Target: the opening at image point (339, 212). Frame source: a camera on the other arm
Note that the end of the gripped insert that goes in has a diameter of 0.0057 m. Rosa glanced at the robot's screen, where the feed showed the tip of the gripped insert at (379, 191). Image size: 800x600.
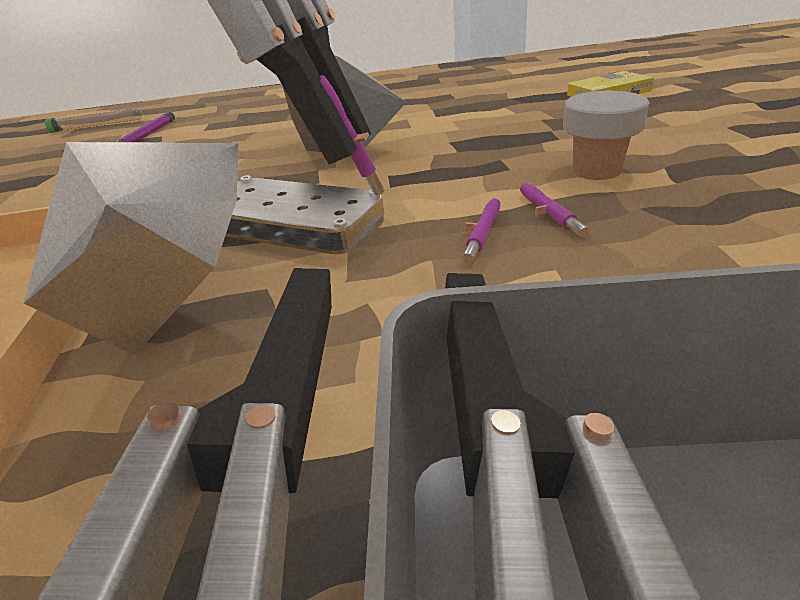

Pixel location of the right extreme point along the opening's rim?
(345, 212)

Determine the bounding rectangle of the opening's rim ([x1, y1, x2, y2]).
[333, 210, 345, 215]

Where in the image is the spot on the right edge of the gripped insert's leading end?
(384, 189)

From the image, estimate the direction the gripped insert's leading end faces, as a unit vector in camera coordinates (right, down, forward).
[0.40, 0.64, 0.66]

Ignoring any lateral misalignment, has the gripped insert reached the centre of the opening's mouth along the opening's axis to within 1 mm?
No

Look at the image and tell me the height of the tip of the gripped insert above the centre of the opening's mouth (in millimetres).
12.2 mm

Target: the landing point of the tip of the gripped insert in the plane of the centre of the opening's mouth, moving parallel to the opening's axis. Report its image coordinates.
(382, 214)

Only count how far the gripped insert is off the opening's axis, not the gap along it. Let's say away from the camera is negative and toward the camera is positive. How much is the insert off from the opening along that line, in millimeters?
+9.3 mm

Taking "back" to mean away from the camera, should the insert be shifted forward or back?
back

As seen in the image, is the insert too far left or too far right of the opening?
Too far right

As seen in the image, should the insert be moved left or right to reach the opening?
Left

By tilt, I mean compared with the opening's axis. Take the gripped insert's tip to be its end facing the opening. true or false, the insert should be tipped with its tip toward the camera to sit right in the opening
true

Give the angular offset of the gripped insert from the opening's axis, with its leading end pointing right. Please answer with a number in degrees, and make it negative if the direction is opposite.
20

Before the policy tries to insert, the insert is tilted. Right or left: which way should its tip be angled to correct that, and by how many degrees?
Left, 20 degrees

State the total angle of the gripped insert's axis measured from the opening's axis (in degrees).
21 degrees
